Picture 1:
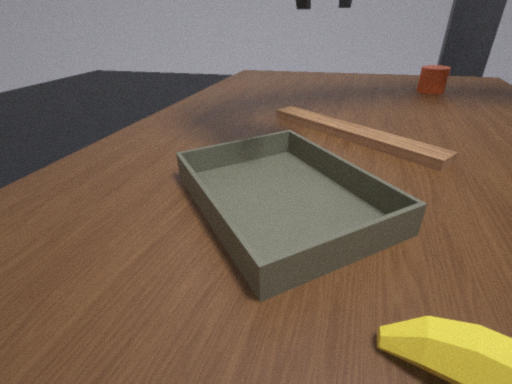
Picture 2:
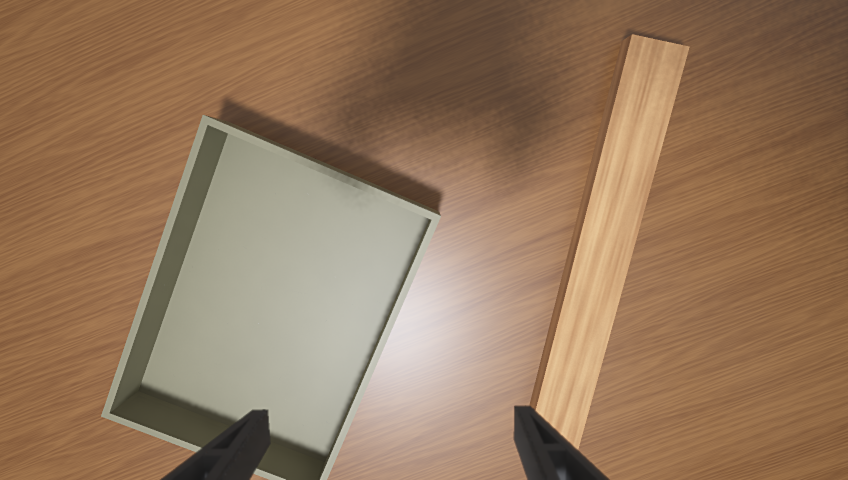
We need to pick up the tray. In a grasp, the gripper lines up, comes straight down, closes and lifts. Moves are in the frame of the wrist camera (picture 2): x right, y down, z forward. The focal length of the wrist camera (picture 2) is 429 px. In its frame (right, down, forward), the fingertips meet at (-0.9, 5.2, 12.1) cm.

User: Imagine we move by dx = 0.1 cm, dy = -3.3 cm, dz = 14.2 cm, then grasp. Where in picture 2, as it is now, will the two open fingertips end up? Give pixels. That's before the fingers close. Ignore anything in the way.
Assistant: (354, 272) and (467, 270)

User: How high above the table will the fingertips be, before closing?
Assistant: 1.0 cm

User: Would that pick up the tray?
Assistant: Yes.

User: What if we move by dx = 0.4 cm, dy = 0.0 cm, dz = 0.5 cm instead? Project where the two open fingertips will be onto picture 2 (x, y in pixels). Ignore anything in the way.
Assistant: (290, 418) and (524, 415)

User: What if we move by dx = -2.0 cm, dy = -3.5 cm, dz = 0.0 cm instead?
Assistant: (197, 301) and (441, 297)

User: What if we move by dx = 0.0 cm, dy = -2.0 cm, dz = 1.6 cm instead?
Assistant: (288, 340) and (503, 337)

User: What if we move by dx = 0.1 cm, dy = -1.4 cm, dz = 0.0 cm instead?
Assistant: (271, 377) and (515, 374)
